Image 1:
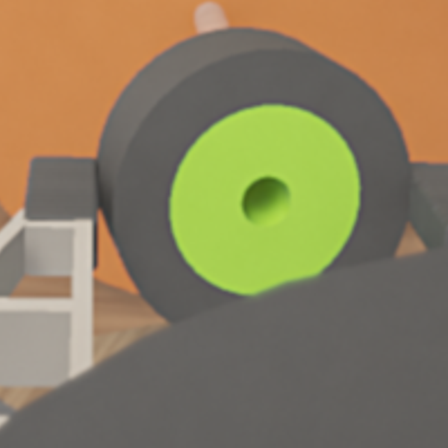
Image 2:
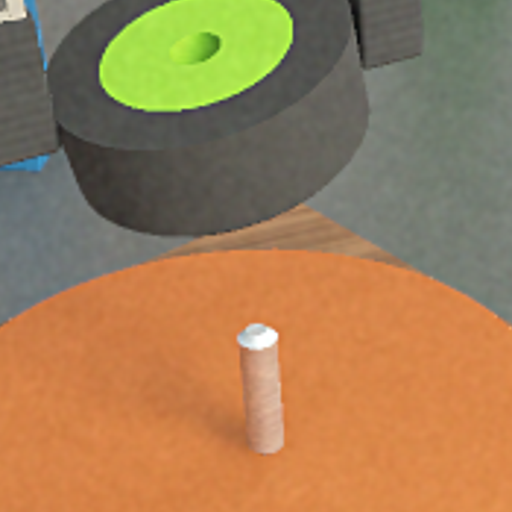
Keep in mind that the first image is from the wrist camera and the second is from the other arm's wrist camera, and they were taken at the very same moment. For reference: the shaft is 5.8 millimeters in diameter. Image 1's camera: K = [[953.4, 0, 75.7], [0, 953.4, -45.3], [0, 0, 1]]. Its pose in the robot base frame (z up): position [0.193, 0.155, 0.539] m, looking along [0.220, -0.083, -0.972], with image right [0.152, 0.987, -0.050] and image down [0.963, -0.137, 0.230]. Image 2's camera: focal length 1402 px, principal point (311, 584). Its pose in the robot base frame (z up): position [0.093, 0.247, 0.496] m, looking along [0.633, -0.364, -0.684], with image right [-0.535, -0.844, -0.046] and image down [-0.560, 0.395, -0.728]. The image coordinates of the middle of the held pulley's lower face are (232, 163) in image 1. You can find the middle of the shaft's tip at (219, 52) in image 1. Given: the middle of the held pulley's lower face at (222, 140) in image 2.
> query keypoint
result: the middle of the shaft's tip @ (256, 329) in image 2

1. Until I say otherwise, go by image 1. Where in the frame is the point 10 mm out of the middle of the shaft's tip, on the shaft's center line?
(225, 72)
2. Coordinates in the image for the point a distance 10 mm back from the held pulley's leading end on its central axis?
(255, 189)
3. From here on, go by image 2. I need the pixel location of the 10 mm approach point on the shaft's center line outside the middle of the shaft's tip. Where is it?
(251, 269)
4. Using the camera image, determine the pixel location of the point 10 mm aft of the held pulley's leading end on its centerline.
(203, 77)
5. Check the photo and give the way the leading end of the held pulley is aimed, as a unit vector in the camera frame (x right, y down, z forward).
[0.20, 0.59, 0.78]
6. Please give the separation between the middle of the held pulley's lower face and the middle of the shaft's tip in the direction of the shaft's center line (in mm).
26 mm
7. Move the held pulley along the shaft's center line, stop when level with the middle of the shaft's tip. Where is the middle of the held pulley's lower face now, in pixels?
(237, 301)
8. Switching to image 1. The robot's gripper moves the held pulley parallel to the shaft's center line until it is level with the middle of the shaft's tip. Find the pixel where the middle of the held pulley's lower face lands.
(216, 98)
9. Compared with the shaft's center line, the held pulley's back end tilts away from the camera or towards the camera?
towards
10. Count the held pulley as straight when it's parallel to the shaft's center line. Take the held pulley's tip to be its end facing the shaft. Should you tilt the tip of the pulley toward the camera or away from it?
toward
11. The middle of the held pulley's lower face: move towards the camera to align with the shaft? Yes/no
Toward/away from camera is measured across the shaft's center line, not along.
yes
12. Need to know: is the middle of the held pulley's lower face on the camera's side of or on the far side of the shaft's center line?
far side
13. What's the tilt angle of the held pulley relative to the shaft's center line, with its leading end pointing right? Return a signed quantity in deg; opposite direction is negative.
-13
